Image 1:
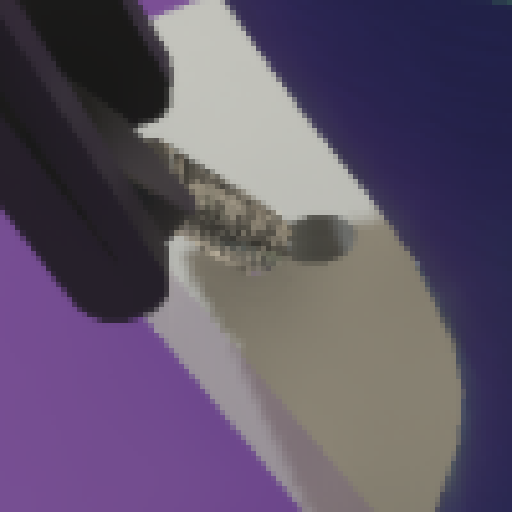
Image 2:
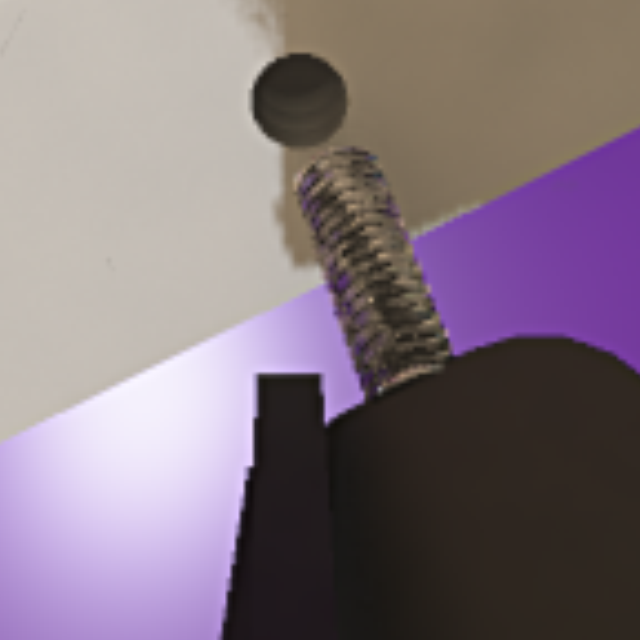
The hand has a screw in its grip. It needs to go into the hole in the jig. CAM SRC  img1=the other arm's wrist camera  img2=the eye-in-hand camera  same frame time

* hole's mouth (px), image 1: x=318, y=238
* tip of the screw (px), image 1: x=266, y=246
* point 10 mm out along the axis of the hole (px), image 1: x=308, y=174
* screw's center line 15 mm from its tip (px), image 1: x=181, y=194
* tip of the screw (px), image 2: x=335, y=173
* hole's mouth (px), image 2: x=299, y=101
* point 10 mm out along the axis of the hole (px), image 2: x=302, y=139
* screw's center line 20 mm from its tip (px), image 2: x=411, y=379
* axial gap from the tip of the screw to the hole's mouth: 2.6 mm
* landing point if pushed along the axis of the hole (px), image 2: x=334, y=163
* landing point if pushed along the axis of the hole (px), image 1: x=269, y=262
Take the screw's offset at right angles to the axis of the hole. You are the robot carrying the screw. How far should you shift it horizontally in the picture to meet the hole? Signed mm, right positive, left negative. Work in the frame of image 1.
+5.9 mm
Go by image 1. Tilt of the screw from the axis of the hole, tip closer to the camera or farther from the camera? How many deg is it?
14° farther
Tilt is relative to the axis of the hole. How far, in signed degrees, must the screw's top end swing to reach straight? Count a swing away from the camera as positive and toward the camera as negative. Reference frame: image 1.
+14°
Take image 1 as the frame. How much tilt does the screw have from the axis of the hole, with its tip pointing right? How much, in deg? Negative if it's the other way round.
32
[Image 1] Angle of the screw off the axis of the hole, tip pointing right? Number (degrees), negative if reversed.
32
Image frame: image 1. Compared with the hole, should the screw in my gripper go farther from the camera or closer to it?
It should go farther from the camera.
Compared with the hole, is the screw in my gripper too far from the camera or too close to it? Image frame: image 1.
It's too close to the camera.
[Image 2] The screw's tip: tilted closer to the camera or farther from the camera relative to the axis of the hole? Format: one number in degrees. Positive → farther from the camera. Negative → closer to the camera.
-33
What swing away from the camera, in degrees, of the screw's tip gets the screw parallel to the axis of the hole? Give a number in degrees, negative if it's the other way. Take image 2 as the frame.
33
